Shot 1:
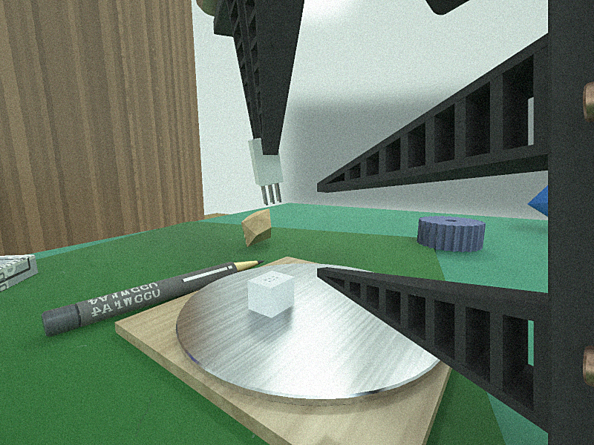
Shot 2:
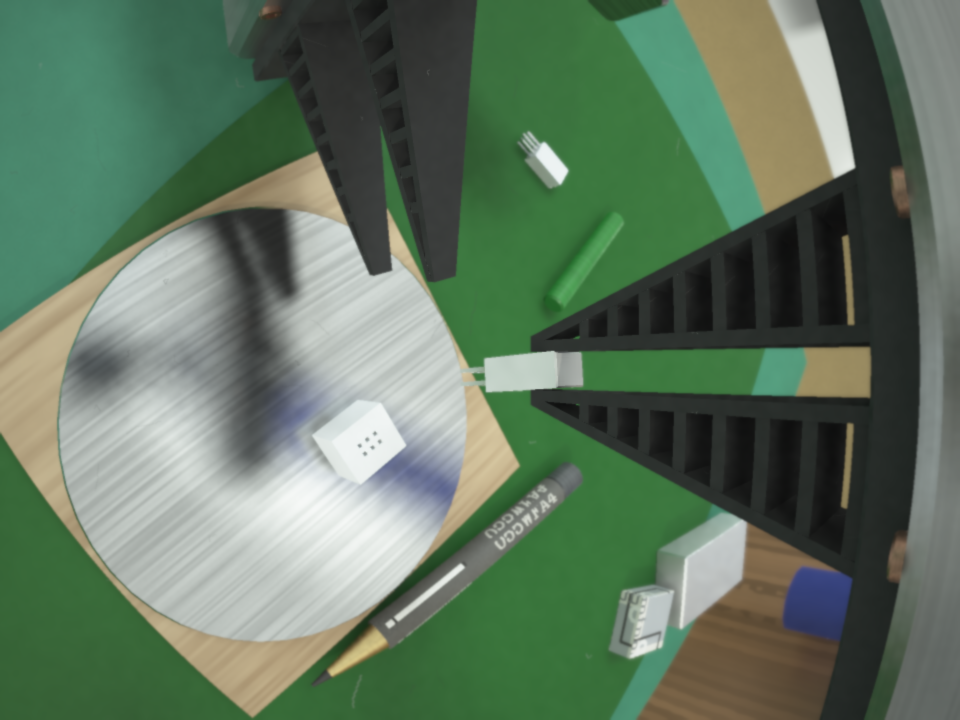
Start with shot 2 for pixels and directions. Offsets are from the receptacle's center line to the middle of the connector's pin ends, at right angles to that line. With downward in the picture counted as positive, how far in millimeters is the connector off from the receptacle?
-17.5 mm
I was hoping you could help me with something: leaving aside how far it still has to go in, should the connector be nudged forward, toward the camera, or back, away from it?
forward
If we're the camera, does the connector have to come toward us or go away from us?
toward us
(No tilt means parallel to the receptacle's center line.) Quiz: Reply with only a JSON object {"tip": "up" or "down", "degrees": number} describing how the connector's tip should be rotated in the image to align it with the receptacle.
{"tip": "up", "degrees": 6}
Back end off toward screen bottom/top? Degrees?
Toward screen top, 6°
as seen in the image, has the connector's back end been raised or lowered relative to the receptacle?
it's been raised.
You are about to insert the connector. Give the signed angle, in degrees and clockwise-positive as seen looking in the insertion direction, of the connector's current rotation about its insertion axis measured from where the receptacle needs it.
+33°
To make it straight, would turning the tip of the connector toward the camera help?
No
